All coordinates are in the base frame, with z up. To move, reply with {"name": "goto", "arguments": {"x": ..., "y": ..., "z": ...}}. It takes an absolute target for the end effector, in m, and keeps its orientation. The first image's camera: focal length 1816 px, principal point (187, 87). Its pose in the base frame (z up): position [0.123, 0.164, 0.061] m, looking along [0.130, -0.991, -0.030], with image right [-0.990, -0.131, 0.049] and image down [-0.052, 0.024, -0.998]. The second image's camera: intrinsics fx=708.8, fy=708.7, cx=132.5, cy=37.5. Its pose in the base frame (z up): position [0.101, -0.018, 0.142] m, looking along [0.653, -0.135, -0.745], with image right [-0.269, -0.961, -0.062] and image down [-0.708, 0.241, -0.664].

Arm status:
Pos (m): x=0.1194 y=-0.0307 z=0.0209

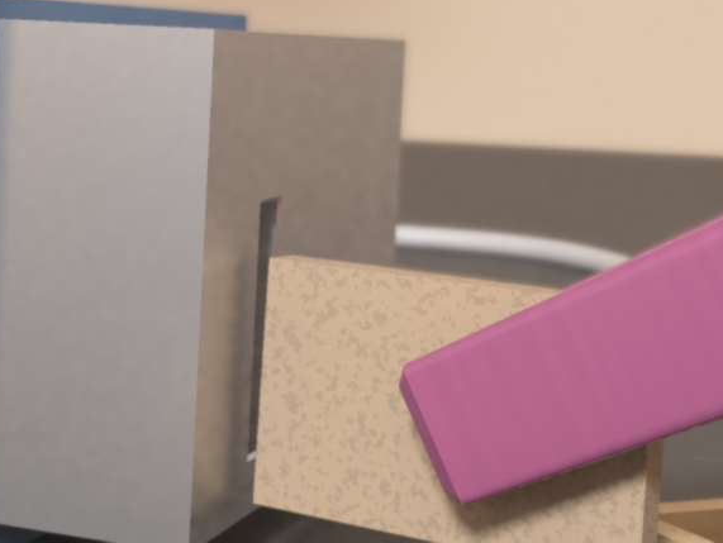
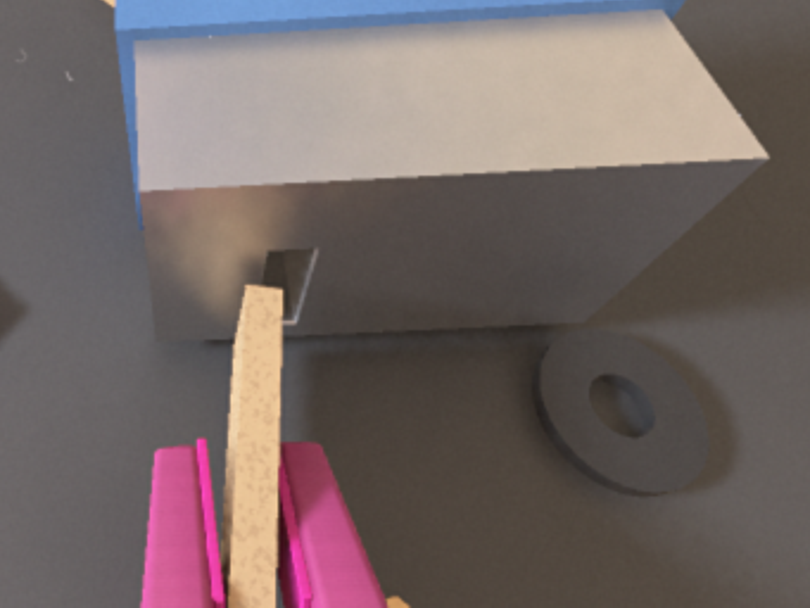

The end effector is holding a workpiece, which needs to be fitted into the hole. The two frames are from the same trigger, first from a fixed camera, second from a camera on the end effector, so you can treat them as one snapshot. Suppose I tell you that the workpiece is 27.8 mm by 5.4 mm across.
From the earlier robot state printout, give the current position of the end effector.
x=0.1194 y=-0.0307 z=0.0209
